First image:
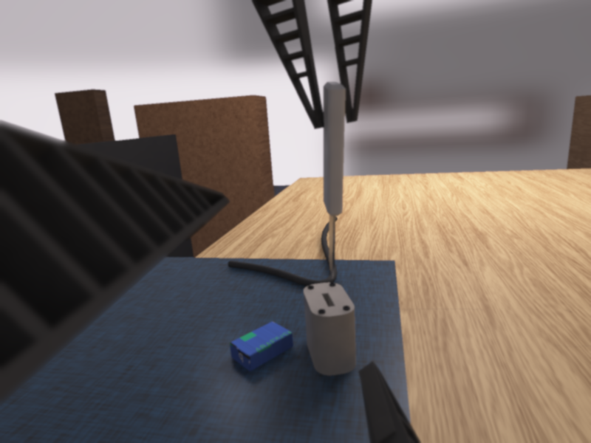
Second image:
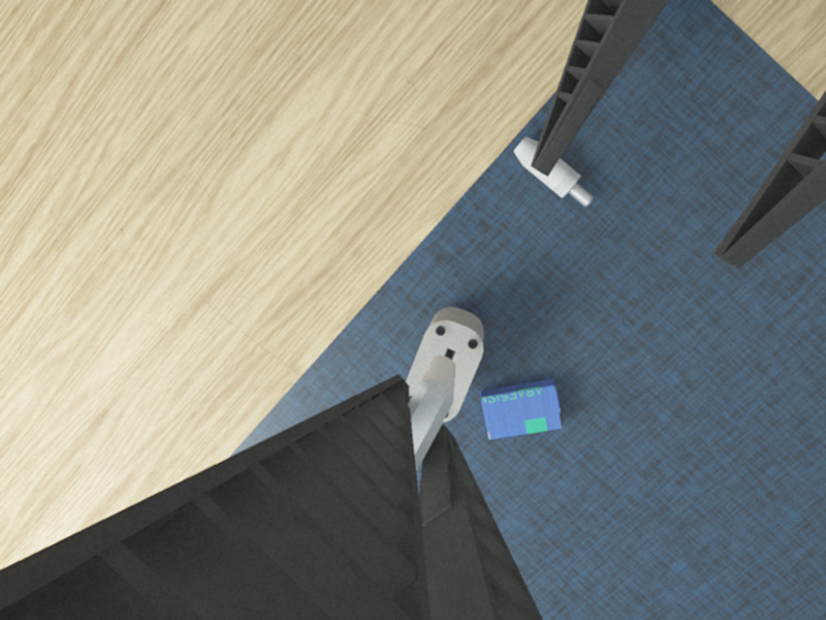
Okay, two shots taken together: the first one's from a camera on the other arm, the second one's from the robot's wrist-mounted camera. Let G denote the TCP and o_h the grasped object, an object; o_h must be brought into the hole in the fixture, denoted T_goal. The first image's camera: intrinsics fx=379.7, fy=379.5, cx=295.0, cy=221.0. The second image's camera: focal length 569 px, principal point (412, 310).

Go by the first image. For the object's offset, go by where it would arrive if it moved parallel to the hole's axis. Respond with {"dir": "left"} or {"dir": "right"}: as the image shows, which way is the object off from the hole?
{"dir": "right"}
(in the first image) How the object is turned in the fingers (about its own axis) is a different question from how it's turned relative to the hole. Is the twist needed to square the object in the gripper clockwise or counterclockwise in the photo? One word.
clockwise
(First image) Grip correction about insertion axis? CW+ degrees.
+21.8°
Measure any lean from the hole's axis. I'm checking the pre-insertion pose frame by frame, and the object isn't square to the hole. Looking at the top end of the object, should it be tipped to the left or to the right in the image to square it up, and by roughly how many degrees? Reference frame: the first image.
To the left, about 2.7°
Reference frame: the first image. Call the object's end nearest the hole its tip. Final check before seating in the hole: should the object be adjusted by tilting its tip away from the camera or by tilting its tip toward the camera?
It should be adjusted by tilting its tip 8.7° toward the camera.
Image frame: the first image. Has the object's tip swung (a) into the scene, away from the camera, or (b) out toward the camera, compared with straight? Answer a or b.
a
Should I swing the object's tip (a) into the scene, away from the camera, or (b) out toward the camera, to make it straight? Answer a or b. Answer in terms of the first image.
b
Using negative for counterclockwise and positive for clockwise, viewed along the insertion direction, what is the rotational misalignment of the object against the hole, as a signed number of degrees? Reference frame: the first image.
+6.0°
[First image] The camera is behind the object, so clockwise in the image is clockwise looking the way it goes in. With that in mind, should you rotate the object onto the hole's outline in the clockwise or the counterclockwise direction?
Rotate it in the counterclockwise direction.
